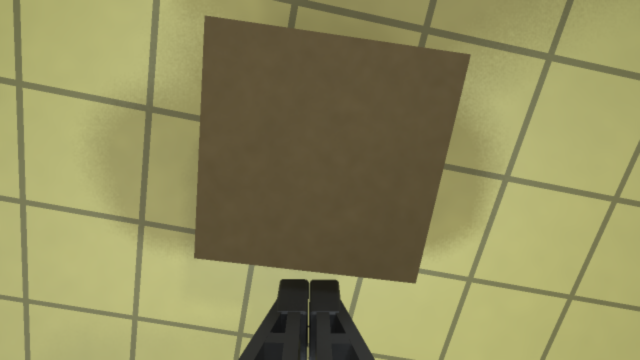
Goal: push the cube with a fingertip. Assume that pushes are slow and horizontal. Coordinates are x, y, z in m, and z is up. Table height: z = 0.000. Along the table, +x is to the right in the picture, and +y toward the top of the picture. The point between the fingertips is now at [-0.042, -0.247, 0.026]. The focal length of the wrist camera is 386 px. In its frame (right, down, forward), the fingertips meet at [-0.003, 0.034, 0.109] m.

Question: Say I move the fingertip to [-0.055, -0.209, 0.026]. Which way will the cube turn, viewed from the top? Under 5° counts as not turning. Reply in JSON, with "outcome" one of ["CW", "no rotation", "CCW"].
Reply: {"outcome": "CW"}
